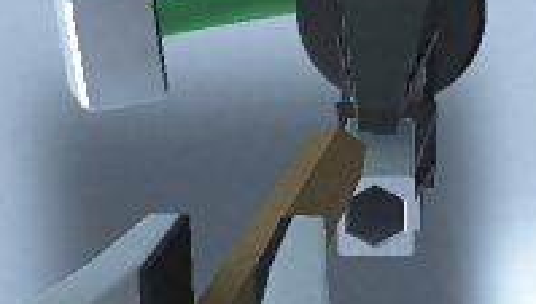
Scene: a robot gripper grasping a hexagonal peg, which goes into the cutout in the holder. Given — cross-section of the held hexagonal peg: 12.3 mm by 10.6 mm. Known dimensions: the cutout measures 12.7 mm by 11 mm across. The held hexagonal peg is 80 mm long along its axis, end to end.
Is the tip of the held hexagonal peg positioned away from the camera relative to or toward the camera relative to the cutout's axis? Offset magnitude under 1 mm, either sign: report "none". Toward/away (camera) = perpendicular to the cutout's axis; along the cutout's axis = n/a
Toward

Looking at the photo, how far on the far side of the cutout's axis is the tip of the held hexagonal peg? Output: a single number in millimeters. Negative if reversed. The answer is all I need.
-13

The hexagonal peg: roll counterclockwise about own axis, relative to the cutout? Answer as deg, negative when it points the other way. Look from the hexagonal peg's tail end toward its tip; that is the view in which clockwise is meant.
-8

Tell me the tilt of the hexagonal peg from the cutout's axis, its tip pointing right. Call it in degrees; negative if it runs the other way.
8

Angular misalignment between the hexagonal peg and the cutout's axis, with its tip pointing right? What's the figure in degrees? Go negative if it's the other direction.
8

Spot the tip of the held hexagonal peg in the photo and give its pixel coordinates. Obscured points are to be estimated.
[336, 155]

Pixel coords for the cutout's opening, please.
[375, 216]

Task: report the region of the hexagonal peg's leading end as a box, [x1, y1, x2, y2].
[309, 128, 363, 181]

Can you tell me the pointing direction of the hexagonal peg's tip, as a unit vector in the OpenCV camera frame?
[0.09, -0.33, 0.94]

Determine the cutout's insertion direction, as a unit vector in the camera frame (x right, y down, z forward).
[-0.04, -0.34, 0.94]

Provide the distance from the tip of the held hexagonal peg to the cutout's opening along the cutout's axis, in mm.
3 mm

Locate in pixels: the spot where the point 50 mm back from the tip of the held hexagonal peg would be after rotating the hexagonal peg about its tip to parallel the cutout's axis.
[312, 278]

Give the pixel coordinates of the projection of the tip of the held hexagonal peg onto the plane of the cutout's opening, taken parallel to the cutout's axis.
[337, 148]

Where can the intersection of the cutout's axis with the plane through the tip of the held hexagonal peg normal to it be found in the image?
[375, 223]
